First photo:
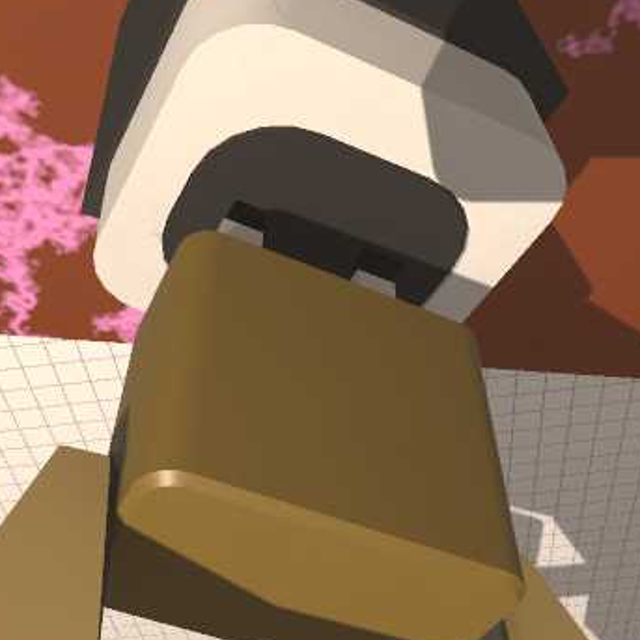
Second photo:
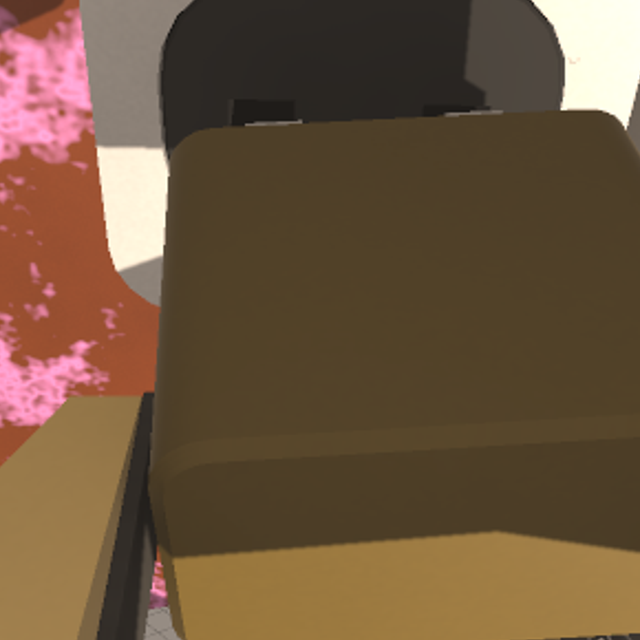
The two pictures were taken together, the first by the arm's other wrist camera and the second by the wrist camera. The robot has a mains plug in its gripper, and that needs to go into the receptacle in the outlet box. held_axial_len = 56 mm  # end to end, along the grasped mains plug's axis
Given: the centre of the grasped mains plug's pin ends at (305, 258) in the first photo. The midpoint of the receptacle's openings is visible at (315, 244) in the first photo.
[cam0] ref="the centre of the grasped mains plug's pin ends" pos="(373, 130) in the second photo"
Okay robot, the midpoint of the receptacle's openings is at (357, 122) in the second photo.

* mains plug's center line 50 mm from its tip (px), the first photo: (301, 549)
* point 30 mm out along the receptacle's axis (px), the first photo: (332, 395)
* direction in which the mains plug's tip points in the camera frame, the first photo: [0.03, -0.61, 0.79]
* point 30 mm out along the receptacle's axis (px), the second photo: (366, 293)
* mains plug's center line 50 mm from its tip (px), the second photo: (455, 491)
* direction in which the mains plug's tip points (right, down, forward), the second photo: [-0.05, -0.63, 0.77]
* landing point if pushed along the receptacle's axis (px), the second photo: (372, 116)
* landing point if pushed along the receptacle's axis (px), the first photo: (304, 245)
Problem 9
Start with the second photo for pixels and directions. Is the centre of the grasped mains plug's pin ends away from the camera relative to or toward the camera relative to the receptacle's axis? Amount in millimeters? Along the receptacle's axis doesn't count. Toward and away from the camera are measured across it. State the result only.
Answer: toward, 0.8 mm
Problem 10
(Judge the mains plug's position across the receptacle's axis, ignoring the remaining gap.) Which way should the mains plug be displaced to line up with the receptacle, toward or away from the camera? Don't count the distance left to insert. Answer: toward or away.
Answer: away
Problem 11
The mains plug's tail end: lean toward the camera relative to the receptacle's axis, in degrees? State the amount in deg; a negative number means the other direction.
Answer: -1
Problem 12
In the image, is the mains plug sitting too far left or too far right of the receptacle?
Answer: Right
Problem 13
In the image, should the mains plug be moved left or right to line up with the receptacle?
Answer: Left
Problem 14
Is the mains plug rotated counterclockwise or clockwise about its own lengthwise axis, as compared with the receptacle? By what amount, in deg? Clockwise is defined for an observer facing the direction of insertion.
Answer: counterclockwise, 2°
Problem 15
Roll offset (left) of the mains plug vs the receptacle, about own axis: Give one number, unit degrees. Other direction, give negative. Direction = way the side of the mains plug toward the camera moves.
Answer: +2
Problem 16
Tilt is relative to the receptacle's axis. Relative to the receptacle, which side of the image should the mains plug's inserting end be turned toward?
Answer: Right
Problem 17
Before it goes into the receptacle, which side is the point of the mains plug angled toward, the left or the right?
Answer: It's angled toward the left.
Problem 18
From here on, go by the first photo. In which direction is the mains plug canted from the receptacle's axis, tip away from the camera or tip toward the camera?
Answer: away
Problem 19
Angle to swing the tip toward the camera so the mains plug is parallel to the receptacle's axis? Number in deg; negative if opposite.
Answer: +3
